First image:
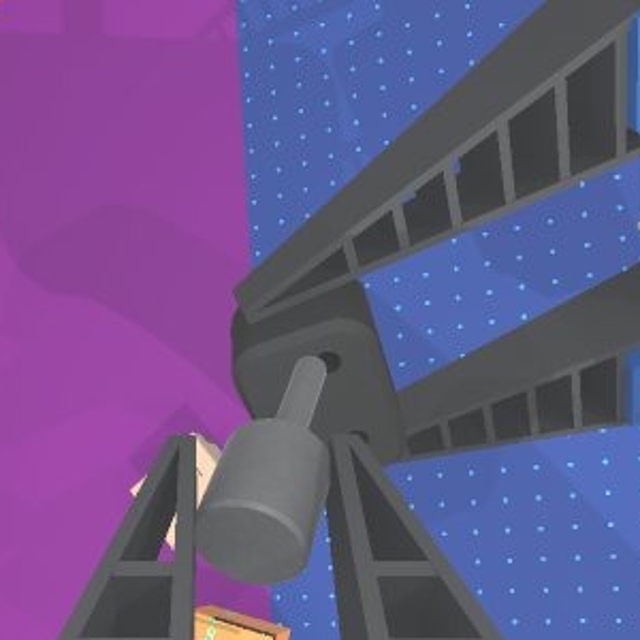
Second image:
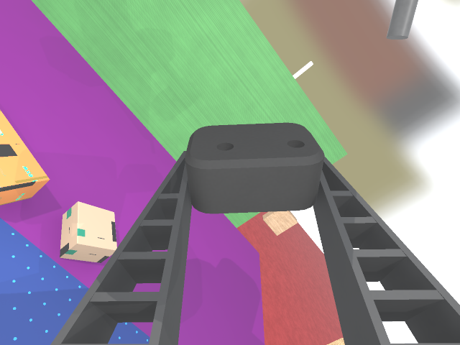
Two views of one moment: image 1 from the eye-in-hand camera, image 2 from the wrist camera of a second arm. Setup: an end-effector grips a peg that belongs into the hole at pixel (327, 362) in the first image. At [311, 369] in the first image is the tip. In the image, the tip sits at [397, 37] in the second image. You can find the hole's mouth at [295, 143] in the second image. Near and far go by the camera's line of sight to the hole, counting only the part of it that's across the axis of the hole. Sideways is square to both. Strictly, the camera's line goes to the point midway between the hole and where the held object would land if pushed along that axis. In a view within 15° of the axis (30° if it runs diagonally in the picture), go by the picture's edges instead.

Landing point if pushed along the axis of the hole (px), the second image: [367, 142]
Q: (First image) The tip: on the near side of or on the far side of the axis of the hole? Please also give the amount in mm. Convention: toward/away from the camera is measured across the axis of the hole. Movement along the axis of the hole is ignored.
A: Near side, 18.8 mm
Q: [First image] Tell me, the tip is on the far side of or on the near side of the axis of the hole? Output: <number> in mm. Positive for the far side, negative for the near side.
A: -18.8
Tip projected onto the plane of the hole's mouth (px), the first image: [297, 267]
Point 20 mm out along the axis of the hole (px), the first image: [340, 443]
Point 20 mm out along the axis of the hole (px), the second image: [305, 64]
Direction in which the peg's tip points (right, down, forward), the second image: [-0.10, 0.95, 0.30]
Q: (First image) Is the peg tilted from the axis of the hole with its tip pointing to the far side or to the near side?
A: Far side
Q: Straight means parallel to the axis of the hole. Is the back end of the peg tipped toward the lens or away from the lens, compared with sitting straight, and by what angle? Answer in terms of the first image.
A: Toward the lens, 5°
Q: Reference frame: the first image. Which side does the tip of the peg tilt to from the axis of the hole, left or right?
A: Right
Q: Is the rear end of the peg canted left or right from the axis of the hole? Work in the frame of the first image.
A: Left
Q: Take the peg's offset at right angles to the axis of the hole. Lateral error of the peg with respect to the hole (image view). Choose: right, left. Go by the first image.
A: Left
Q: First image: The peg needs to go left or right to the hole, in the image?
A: Right
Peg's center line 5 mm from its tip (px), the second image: [404, 11]
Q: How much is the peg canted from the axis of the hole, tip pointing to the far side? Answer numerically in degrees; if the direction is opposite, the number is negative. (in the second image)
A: -17
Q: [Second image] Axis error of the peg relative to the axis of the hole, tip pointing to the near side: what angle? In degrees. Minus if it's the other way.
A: 17
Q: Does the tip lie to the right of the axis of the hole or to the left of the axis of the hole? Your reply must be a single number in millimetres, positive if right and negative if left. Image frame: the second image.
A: 17.6
